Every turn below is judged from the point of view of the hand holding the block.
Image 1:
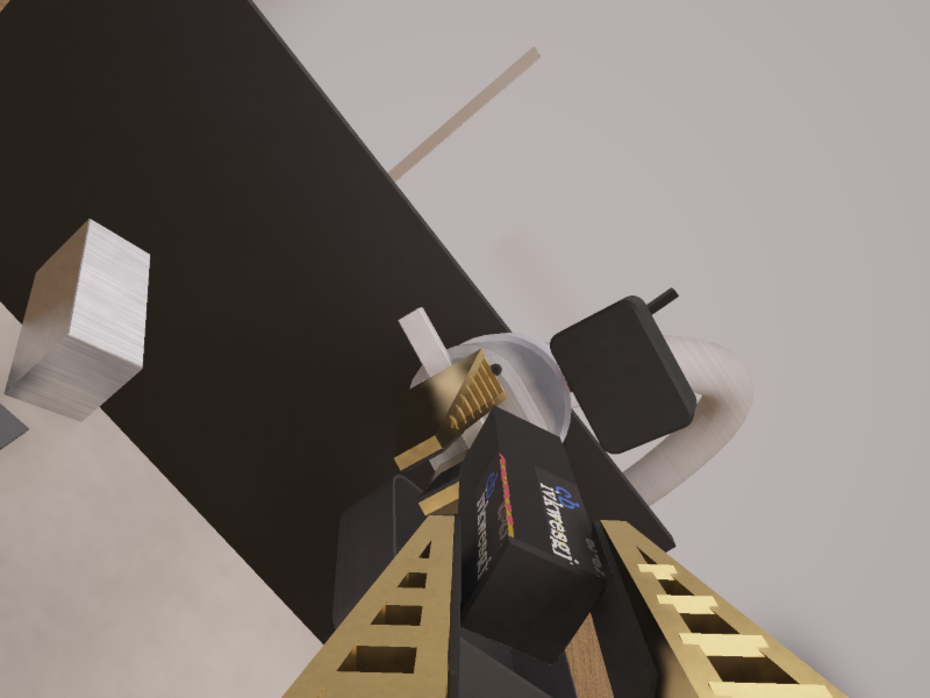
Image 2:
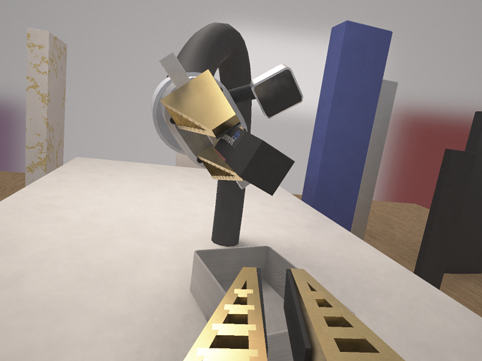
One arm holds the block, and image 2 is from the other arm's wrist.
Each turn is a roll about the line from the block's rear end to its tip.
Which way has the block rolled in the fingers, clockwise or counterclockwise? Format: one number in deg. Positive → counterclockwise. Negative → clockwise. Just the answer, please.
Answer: -25
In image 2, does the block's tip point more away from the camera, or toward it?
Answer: Toward
